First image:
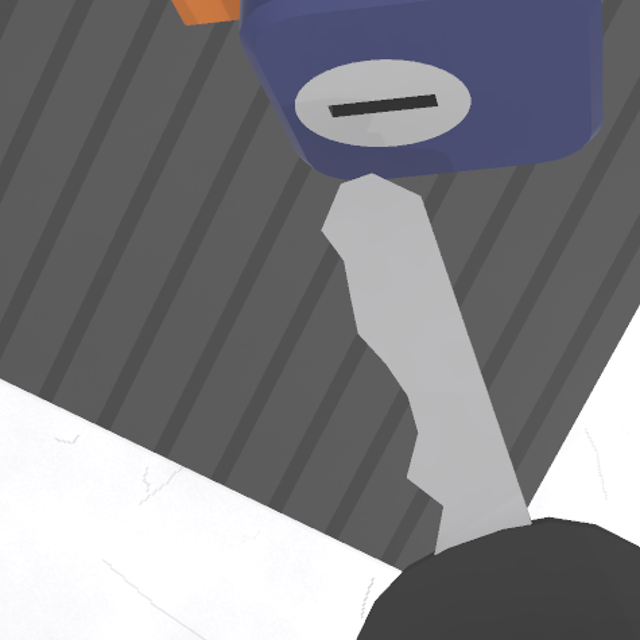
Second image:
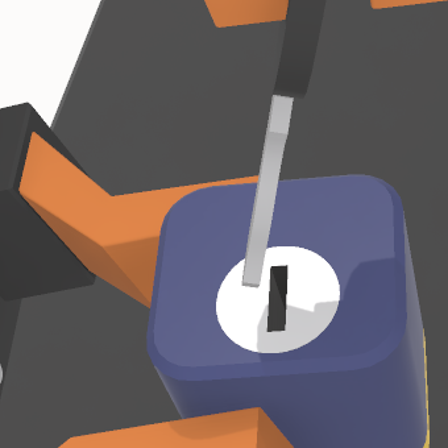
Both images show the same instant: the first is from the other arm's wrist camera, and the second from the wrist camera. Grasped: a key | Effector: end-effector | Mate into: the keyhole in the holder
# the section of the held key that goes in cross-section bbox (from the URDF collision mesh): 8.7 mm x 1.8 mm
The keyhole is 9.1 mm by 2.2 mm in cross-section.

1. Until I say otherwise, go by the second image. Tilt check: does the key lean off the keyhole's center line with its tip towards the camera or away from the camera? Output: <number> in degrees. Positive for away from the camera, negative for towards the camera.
-8
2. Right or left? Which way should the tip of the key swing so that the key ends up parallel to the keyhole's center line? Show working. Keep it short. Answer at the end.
Tip at (250, 278)
30 mm back along its center line: (290, 55)
If it were straight, that would be at (186, 101)
The difference has a component of 115.4 px right
At about 10.56 px/mm, that's 115.4 / 10.56 = 10.9 mm
Its tail end leans asin(10.9 / 30) = 21° that way, so its tip points left
Answer: right
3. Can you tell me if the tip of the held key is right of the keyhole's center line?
no
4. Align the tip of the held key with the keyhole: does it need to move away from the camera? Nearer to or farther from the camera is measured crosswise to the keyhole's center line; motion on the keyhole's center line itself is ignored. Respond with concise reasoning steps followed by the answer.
The second image: tip at (250, 278), keyhole at (277, 298)
The first image: tip at (357, 180), keyhole at (383, 105)
Let g be the gap along the axis, d the offset away from the second image's camera, and s the offset to the right in the second image
s ≈ -2.2 mm
In the second image it looks 3.0 mm out along the axis: 0.56 g + 0.83 d + 0.01 s = 3.0
In the first image it looks 5.9 mm out along the axis: 0.87 g - 0.23 d + 0.44 s = 5.9
Solving: g = 7.5 mm, d = -1.4 mm
Answer: yes
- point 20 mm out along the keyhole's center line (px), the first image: (391, 333)
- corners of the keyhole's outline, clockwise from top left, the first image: (327, 105), (435, 93), (438, 106), (332, 117)
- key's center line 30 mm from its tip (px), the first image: (480, 550)
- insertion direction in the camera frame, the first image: [-0.05, -0.89, 0.45]
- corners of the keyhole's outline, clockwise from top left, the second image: (270, 266), (288, 265), (285, 330), (266, 332)
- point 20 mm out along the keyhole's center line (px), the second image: (243, 196)
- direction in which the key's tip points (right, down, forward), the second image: [-0.19, 0.80, 0.57]
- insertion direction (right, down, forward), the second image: [0.12, 0.64, 0.76]
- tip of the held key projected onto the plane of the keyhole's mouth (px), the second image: (263, 313)
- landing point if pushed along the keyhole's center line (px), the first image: (355, 98)
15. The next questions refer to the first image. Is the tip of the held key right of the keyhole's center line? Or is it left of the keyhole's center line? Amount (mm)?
left, 2.3 mm
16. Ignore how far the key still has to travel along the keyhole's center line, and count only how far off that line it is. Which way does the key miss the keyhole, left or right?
left
